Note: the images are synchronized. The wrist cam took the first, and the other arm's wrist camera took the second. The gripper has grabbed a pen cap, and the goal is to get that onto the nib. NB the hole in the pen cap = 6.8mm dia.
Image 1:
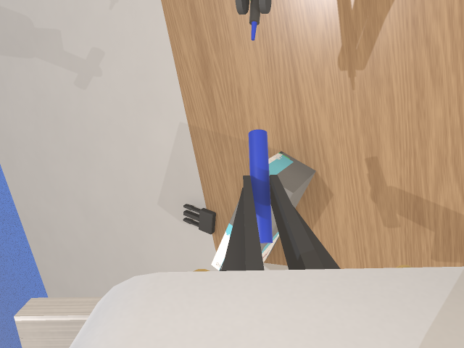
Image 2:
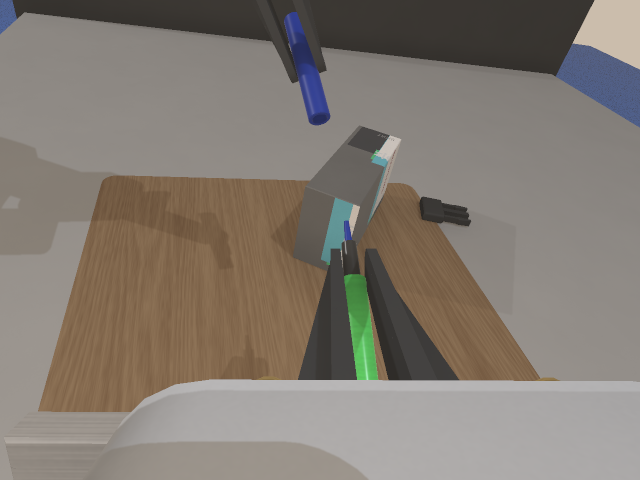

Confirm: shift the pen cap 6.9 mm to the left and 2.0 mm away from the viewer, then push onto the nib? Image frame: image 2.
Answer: Not yet. That move goes the wrong way. Swing the pen cap's back end 8° to the right and 10° away from the viewer, pivoting on its leading end. Shift the pen cap 6.9 mm to the right and 2.0 mm away from the viewer. Then push it straight on.
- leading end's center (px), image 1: (257, 132)
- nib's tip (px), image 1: (253, 39)
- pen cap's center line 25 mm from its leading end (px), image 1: (259, 179)
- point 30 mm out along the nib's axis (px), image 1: (248, 93)
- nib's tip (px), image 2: (346, 221)
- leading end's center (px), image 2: (319, 119)
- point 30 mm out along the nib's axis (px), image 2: (339, 159)
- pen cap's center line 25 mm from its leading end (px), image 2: (307, 73)
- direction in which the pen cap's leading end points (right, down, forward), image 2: [0.22, 0.93, -0.31]
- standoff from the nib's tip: 51.5 mm
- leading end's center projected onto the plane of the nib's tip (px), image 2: (328, 220)
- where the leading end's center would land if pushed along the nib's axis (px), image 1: (265, 37)
